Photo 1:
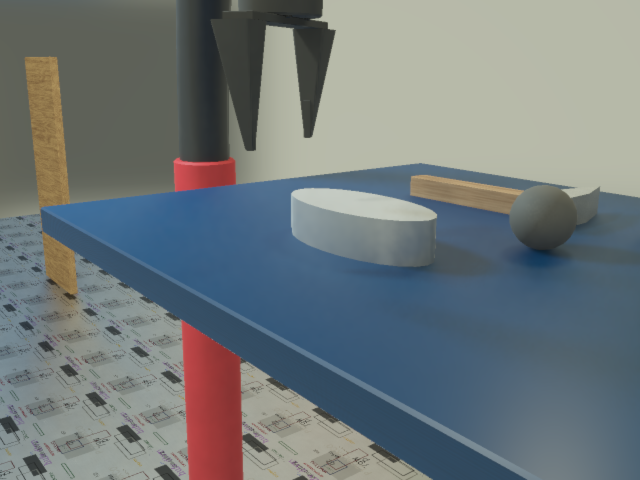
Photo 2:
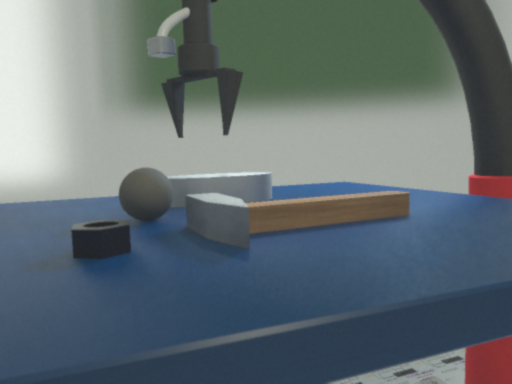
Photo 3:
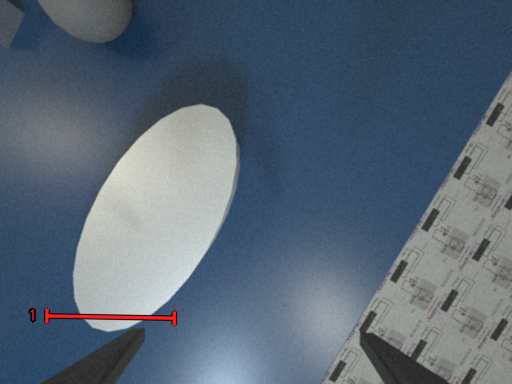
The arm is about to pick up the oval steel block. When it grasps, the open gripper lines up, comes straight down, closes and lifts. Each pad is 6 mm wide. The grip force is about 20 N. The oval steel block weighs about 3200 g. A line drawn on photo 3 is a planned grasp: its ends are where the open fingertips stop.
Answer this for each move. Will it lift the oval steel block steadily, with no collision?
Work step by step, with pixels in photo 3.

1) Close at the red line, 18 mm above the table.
Open fingertips: (46, 315) and (174, 318)
Way in: clear.
The fingers overlap it by 20 mm from their tips.
They meet a corner or a slope.
That's too steep for friction to hold.
Answer: No.
